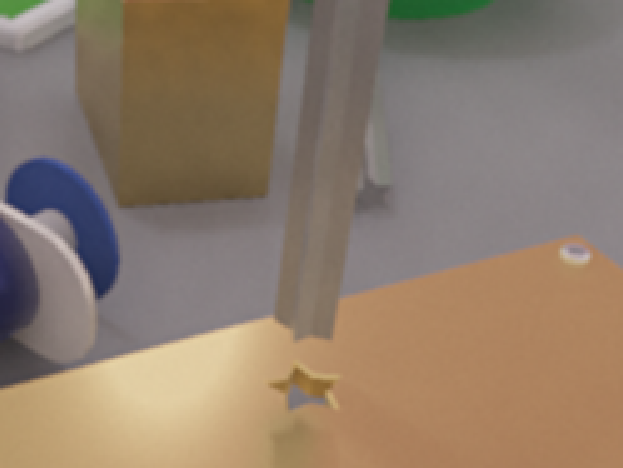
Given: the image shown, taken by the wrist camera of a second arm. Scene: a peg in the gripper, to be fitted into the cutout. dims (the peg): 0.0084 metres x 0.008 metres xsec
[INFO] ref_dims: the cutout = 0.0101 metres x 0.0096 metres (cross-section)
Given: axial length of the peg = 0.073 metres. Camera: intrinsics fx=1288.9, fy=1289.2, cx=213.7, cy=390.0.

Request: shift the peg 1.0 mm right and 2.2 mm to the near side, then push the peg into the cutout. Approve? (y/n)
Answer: Yes. It's already straight, so go ahead.

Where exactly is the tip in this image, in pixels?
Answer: (306, 325)

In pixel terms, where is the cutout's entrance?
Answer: (304, 387)

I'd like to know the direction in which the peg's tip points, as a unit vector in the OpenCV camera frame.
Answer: [-0.07, 0.77, 0.64]

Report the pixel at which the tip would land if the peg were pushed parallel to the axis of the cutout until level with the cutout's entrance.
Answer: (299, 376)

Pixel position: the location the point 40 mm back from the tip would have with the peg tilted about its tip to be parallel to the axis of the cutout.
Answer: (347, 40)
